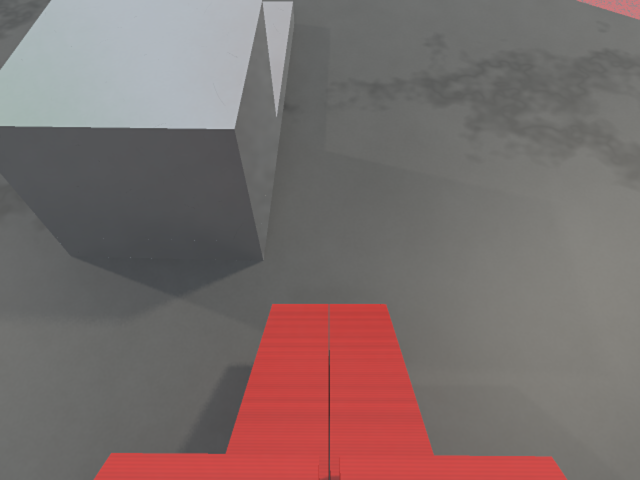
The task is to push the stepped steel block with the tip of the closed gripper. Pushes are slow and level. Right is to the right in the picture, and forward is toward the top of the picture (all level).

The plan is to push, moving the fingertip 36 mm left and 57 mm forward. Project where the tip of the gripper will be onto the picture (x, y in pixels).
(207, 169)

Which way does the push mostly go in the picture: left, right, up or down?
up

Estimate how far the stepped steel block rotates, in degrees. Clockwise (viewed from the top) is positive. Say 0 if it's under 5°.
0
